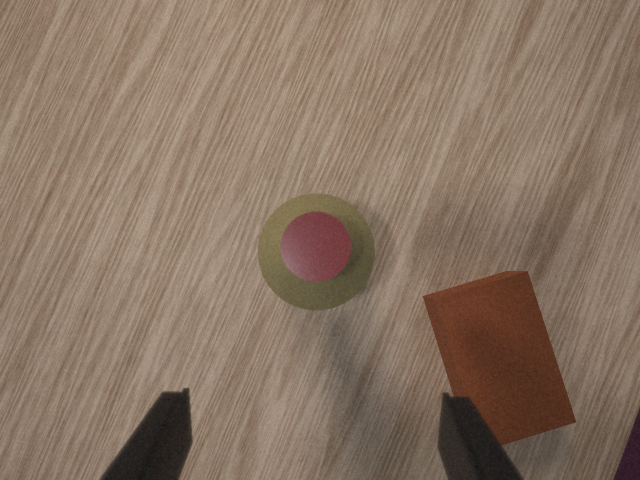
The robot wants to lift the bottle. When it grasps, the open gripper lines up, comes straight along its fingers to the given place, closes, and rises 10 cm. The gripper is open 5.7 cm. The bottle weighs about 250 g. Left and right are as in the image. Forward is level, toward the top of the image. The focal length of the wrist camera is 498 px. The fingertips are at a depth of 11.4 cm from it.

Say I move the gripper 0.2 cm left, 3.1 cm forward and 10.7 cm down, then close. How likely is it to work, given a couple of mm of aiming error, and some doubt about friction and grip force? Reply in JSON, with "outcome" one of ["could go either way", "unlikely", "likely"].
{"outcome": "could go either way"}

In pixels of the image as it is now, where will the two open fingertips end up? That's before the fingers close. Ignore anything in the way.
(248, 275) and (375, 277)

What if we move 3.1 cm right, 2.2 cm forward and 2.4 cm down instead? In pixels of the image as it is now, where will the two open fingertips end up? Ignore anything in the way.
(325, 309) and (528, 313)

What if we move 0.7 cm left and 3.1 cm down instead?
(193, 384) and (388, 388)
